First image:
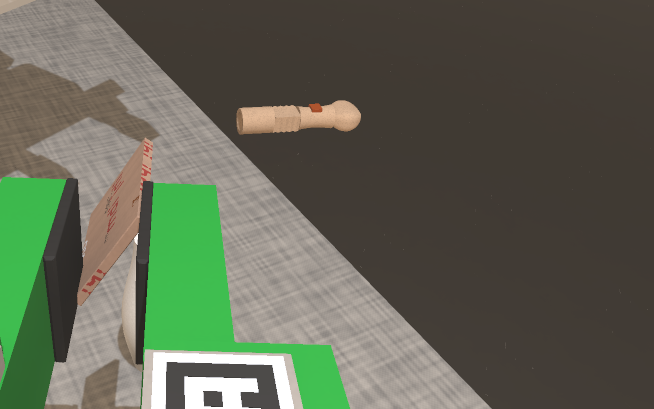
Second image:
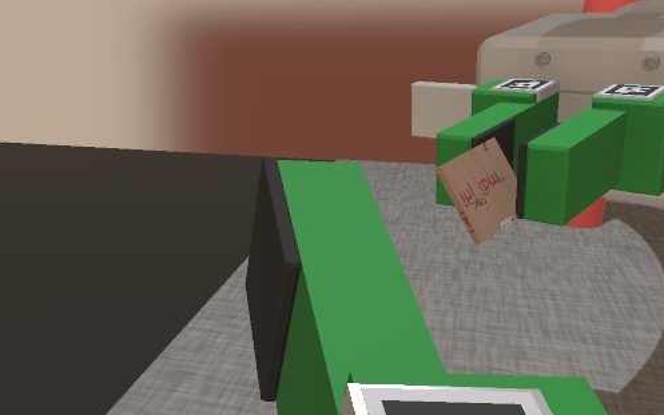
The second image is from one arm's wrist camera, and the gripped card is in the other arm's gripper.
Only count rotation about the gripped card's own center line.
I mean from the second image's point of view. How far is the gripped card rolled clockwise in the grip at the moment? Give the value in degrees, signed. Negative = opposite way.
-32

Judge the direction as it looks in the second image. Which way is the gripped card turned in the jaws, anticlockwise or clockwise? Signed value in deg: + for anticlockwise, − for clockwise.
32

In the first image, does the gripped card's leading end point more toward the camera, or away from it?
away

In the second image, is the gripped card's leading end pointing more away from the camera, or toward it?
toward

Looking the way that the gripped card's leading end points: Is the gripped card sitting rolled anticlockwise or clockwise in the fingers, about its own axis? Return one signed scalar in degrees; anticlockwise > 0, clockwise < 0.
-32
